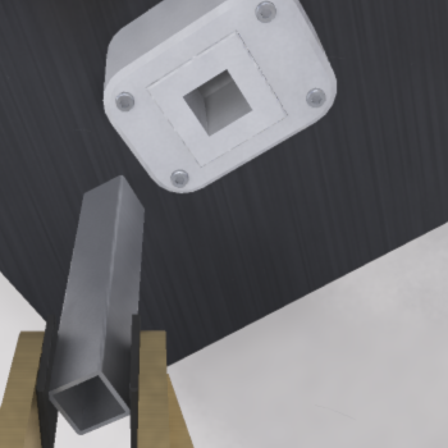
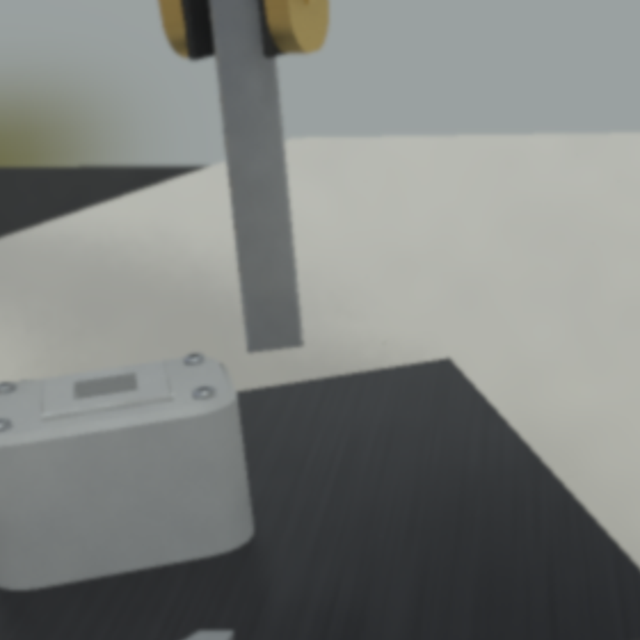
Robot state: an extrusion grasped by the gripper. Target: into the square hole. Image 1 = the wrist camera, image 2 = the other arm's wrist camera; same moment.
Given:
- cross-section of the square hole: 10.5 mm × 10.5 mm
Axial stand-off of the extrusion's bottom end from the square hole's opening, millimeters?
1.6 mm
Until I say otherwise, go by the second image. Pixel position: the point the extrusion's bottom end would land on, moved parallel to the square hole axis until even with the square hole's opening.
(275,349)
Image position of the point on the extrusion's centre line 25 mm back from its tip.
(260,207)
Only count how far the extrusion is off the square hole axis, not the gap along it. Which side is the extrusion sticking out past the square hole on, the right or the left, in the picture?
right
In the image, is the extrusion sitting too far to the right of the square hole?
Yes
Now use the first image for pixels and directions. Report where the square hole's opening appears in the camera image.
(217,103)
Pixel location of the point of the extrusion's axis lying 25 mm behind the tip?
(106,262)
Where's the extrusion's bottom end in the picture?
(114,202)
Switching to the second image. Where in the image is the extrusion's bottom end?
(274,341)
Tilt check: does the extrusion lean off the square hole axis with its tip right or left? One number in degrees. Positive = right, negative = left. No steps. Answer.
-1
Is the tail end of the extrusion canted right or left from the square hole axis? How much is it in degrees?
1° right
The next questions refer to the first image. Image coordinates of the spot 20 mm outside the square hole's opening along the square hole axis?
(225,146)
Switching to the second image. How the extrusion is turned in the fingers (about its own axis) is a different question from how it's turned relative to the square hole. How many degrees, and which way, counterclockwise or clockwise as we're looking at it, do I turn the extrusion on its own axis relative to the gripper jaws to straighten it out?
29 degrees clockwise
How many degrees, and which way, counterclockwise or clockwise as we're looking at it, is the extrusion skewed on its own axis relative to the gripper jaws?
29 degrees counterclockwise
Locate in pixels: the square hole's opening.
(105,385)
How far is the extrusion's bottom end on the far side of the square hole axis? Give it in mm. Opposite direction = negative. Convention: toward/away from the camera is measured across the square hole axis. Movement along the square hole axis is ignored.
7.5
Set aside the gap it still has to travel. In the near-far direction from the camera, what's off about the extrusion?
It's too far from the camera.
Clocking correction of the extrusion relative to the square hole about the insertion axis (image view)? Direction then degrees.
CCW 4 deg
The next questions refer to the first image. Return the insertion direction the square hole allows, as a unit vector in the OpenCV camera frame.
[-0.01, -0.60, 0.80]
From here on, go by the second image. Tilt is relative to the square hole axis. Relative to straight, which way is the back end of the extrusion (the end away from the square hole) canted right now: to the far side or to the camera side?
Camera side
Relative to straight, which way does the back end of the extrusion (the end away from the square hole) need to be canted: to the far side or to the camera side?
Far side
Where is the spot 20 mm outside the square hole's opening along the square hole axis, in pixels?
(88,273)
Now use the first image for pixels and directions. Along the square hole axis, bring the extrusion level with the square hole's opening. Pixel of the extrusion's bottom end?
(114,199)
